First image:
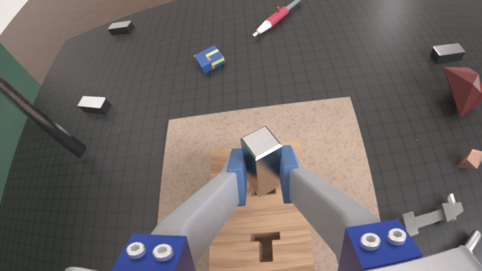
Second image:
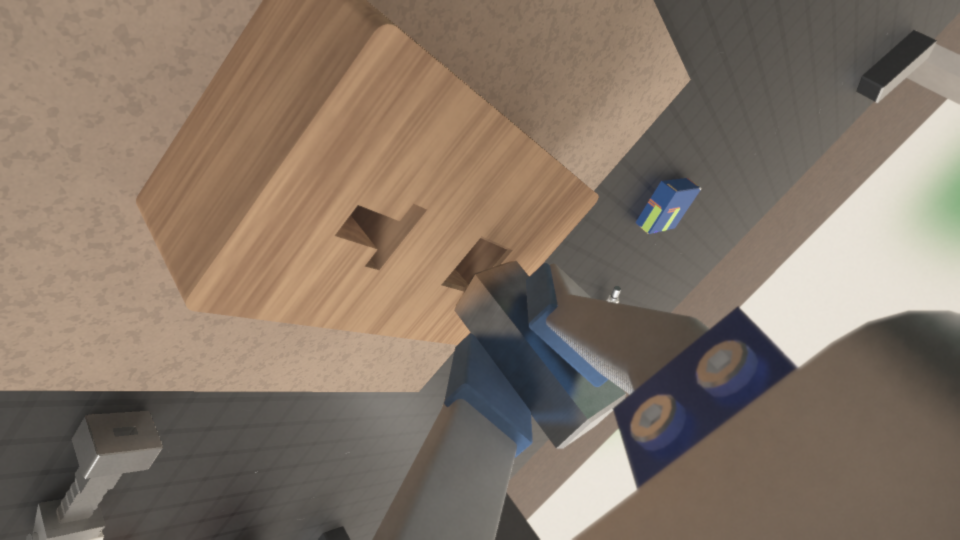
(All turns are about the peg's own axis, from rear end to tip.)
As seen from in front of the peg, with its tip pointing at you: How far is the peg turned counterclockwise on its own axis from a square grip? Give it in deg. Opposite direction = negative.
-29
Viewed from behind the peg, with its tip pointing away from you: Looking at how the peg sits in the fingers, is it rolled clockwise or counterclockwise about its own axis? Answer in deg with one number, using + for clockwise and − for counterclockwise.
-29
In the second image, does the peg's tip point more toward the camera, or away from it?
away
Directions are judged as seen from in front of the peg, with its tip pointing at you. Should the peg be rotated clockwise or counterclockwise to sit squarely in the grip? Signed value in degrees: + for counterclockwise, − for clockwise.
+29
